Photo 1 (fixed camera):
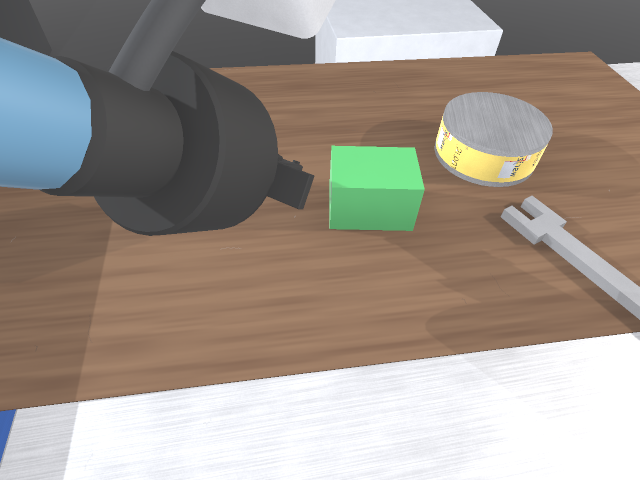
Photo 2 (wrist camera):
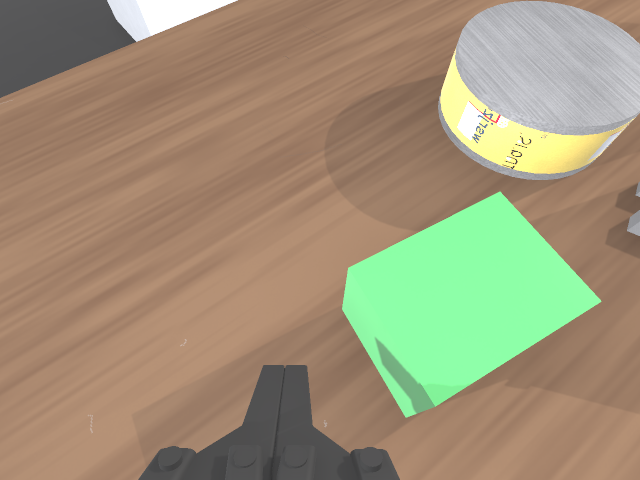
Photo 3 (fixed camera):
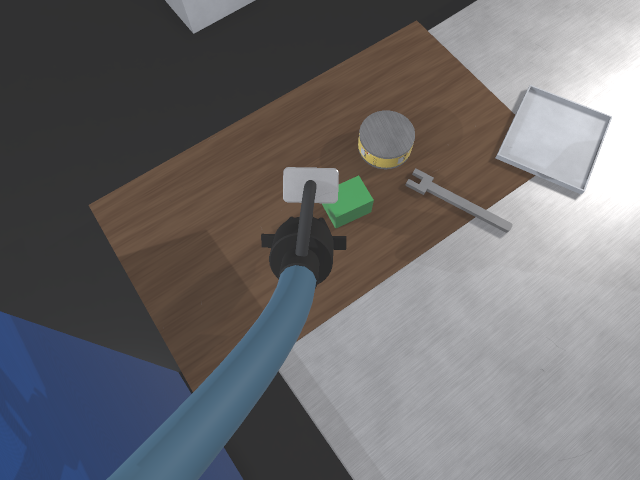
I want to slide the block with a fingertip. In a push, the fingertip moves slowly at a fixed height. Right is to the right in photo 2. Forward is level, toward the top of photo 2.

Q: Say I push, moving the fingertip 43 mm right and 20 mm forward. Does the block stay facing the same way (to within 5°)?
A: Yes.
